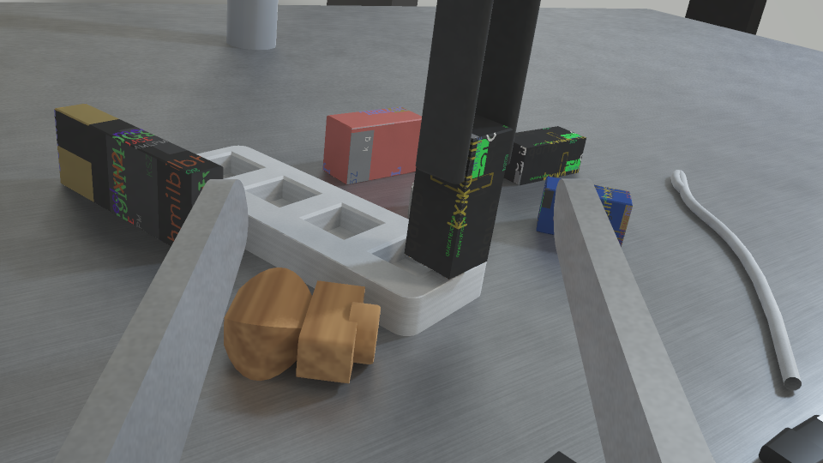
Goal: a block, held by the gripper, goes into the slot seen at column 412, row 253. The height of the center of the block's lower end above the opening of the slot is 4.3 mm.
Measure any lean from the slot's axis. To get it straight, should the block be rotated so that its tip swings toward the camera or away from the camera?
Toward the camera

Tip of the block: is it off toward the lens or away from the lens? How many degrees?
Away from the lens, 2°

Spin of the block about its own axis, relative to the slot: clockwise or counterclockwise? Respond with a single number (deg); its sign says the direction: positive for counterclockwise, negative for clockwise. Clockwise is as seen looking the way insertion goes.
-4

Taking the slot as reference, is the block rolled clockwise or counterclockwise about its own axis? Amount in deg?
clockwise, 4°

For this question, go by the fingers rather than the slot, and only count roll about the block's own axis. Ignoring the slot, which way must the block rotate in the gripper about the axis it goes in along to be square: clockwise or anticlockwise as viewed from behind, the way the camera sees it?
anticlockwise

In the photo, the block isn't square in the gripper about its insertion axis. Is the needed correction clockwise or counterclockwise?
Counterclockwise

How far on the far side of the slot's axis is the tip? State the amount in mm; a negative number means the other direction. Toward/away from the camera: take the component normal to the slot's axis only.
-9

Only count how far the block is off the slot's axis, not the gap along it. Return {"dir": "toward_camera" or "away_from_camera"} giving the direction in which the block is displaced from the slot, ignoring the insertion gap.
{"dir": "toward_camera"}

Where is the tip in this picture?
[445, 258]

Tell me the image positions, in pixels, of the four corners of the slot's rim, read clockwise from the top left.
[370, 251], [408, 234], [453, 256], [417, 274]

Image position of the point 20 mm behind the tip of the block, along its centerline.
[453, 213]

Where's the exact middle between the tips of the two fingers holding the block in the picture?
[463, 167]

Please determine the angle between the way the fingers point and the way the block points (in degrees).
2°

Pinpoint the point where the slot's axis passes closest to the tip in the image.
[413, 244]

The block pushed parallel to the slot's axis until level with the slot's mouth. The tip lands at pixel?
[444, 268]

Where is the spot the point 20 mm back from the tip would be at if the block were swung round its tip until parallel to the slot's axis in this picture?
[453, 212]

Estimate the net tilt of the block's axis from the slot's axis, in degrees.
2°
